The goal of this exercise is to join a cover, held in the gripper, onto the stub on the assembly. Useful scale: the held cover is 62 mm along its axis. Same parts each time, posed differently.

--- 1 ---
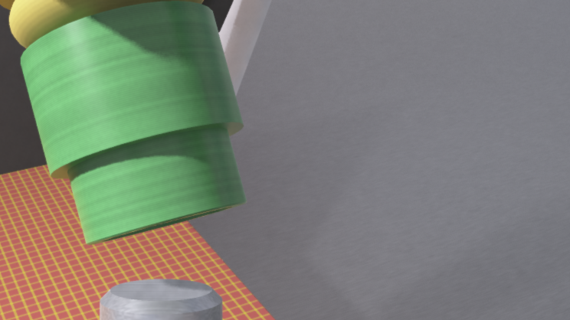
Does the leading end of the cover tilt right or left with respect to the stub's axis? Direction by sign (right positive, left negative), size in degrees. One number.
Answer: 15
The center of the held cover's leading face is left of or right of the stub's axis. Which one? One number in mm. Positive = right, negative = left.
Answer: 1.3
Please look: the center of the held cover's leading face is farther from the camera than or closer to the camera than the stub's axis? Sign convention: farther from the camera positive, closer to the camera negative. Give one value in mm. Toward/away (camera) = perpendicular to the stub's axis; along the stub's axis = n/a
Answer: -2.9
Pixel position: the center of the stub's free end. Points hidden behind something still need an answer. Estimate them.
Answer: x=161, y=289
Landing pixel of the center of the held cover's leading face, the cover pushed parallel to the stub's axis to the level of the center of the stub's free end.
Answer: x=167, y=292
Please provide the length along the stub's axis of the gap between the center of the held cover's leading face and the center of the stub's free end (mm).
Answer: 13.2

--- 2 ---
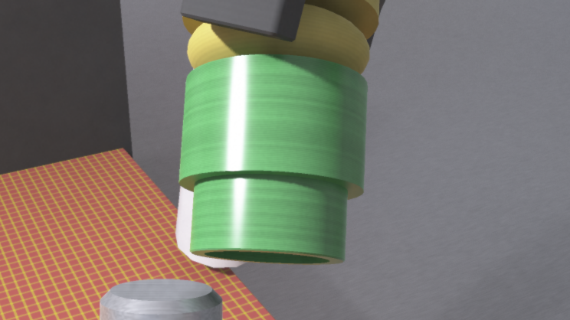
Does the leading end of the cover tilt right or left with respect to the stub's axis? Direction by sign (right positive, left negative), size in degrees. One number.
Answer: -3
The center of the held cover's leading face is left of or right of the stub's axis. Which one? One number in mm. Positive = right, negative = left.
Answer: 20.9
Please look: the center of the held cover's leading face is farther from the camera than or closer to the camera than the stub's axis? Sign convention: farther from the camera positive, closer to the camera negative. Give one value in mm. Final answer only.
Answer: 6.5
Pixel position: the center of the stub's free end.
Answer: x=161, y=289
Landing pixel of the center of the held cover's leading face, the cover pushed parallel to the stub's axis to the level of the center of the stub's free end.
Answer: x=266, y=282
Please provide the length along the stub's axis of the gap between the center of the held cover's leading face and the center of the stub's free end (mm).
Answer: 5.2

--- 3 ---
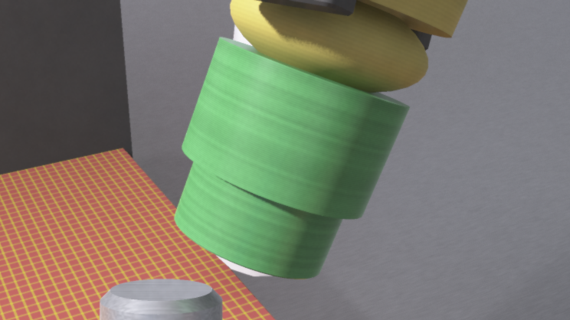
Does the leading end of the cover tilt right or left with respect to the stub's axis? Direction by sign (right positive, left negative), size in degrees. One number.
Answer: -19
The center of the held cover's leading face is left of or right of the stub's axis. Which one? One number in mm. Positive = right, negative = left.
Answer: 17.0
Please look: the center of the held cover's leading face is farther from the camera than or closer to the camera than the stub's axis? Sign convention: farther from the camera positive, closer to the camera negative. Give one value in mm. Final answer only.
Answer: 5.5
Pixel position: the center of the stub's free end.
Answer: x=161, y=289
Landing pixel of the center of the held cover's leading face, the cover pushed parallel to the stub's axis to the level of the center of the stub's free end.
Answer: x=246, y=283
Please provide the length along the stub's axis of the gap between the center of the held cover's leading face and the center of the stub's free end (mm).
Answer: 8.4

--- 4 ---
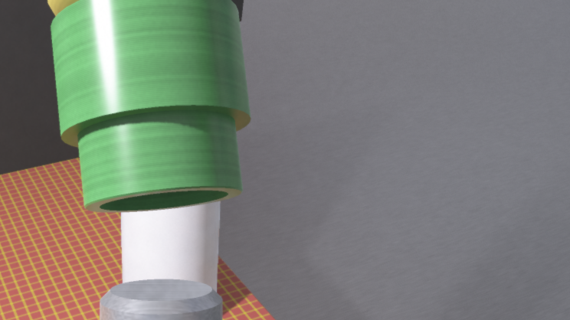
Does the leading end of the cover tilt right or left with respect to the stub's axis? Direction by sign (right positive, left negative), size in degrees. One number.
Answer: 6
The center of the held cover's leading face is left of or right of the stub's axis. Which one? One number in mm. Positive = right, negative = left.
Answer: 0.7
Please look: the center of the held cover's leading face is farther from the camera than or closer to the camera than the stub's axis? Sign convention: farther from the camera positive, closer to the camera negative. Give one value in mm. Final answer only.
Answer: 2.9
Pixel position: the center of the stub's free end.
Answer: x=161, y=289
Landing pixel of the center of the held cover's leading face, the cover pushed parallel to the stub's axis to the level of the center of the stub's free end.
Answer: x=164, y=286
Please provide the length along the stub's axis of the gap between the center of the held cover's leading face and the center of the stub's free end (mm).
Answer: 17.0

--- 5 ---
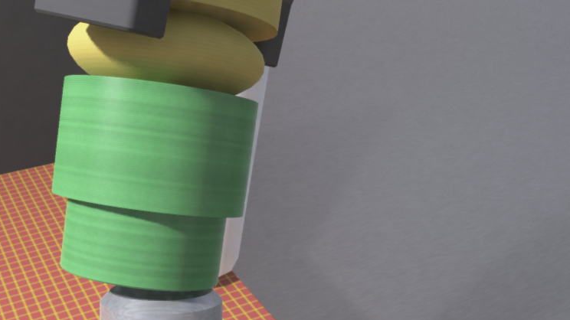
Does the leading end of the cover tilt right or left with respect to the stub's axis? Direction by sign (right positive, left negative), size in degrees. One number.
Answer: -8
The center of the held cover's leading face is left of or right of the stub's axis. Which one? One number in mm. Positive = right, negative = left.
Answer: -4.3
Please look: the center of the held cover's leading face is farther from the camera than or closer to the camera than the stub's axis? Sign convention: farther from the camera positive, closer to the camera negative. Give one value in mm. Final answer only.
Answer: 2.7
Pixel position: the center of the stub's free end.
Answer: x=161, y=289
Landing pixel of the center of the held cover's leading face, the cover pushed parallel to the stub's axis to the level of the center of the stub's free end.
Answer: x=139, y=286
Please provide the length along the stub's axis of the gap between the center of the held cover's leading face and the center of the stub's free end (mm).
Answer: 2.6

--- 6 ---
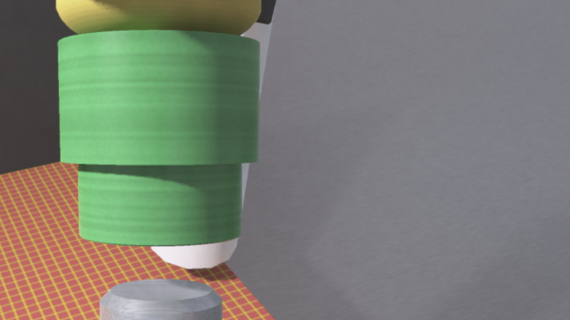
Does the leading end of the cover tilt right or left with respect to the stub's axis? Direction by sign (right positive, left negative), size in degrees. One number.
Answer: 0
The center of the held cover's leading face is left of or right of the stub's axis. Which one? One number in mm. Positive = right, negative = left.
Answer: 0.0
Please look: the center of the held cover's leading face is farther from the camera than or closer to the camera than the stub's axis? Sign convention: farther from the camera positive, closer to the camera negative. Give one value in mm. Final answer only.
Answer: 0.0
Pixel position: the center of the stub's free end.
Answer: x=161, y=289
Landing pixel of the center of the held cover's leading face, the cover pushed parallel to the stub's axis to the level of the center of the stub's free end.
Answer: x=161, y=289
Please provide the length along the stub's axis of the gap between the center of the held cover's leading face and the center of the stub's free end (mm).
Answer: 10.8

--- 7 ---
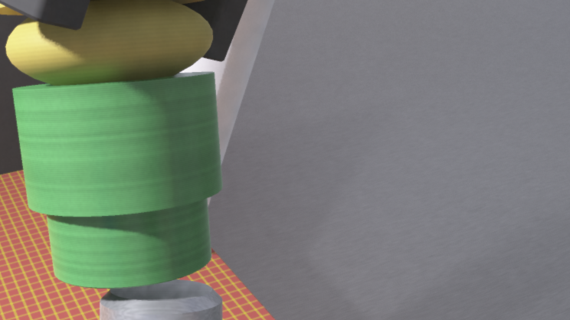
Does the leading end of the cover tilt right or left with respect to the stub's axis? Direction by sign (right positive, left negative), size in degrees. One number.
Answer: 5
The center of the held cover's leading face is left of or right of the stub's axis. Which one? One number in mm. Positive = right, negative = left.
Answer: -5.4
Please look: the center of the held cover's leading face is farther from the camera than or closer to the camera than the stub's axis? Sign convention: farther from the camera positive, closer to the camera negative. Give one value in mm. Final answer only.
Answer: 3.6
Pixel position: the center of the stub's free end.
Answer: x=161, y=289
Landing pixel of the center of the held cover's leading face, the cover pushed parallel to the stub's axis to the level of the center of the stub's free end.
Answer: x=133, y=285
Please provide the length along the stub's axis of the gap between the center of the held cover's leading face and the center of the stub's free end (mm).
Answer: 4.6

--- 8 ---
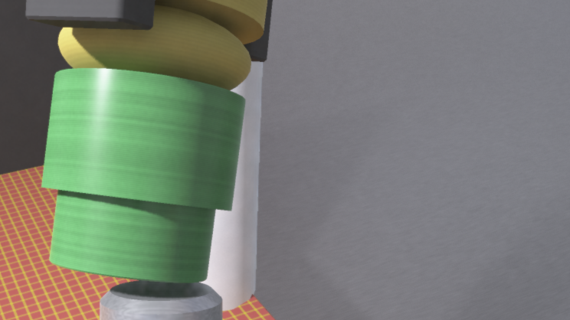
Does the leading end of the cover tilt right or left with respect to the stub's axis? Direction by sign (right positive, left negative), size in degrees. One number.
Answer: -8
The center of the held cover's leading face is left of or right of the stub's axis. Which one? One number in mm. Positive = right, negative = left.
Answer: -6.4
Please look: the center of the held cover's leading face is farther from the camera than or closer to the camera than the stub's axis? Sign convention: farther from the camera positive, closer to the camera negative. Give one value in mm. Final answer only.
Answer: 3.1
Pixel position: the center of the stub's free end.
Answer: x=161, y=289
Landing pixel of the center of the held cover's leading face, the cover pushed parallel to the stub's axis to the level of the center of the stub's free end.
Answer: x=129, y=286
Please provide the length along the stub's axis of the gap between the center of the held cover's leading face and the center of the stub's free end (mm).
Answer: 3.3
